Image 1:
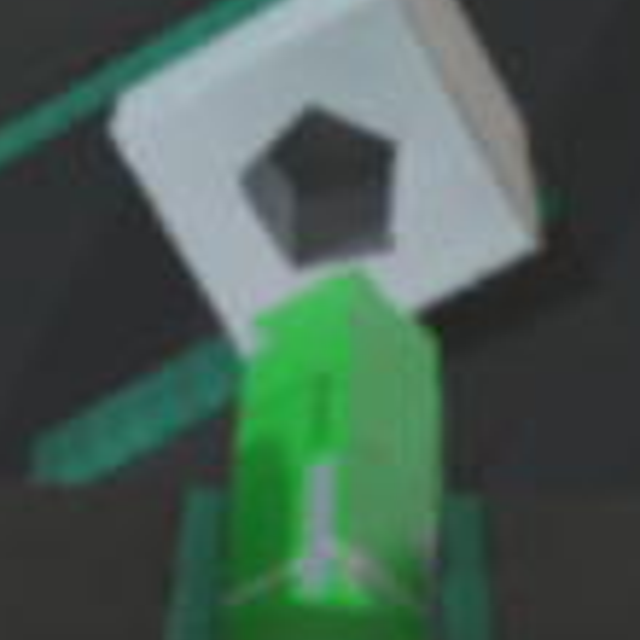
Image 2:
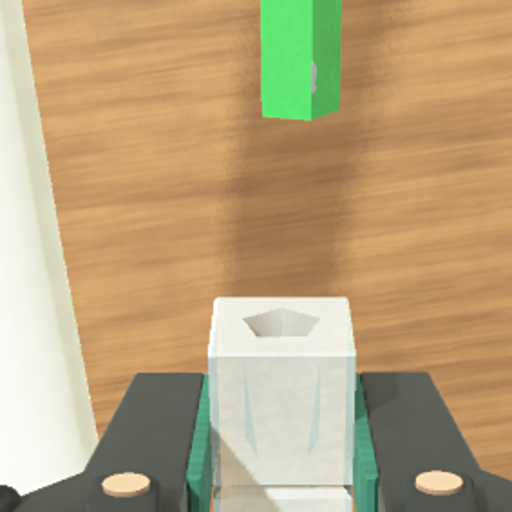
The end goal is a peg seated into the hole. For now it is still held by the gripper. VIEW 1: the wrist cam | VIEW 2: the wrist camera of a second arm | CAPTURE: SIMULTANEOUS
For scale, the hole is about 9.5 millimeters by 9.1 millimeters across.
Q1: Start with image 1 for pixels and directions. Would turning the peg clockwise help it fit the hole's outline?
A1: No.

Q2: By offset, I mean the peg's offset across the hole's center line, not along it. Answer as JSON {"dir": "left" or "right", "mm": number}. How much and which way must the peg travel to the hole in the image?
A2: {"dir": "left", "mm": 0.8}

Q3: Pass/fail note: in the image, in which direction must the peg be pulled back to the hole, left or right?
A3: Left

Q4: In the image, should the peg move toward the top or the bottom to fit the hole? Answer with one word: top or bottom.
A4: top

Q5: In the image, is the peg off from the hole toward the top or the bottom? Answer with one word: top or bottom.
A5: bottom
